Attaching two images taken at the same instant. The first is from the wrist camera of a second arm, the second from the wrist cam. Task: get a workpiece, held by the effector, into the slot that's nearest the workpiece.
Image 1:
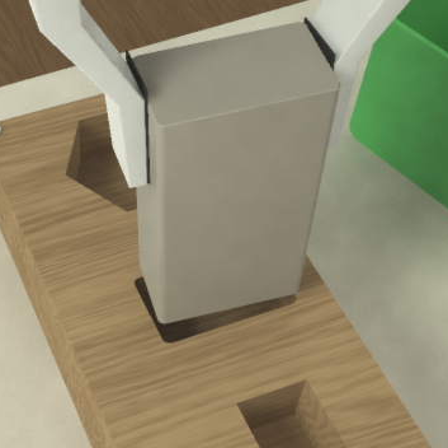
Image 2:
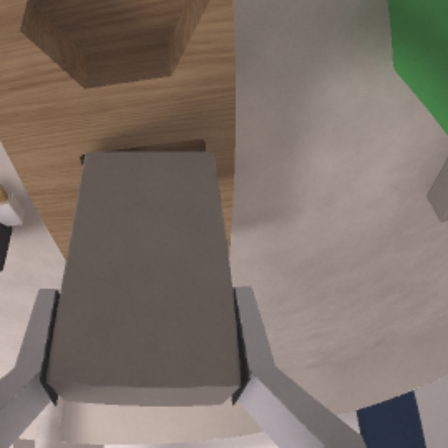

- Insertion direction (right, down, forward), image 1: [0.01, 0.53, 0.85]

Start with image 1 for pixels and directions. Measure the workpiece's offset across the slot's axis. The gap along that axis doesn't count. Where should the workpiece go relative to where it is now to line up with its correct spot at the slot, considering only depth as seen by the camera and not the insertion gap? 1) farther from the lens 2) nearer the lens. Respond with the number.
2

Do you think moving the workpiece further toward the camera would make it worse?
No
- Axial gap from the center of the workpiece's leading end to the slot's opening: 5 mm
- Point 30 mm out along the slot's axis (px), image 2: [149, 232]
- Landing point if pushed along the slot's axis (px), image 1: [216, 285]
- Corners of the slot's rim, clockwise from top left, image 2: [78, 154], [205, 138], [207, 188], [95, 201]
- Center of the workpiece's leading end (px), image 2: [149, 177]

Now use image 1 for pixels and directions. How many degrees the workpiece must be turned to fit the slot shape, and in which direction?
8° counterclockwise

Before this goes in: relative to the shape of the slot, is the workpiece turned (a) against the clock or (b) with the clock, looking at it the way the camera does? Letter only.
b
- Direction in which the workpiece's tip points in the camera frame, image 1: [0.07, 0.53, 0.85]
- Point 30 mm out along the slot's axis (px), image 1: [224, 233]
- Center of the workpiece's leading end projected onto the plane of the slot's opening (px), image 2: [149, 169]

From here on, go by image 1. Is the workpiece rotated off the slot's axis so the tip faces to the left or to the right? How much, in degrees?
3° right
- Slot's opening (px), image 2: [146, 172]
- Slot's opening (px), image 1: [214, 290]
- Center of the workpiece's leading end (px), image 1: [217, 276]
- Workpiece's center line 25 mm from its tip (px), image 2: [148, 227]
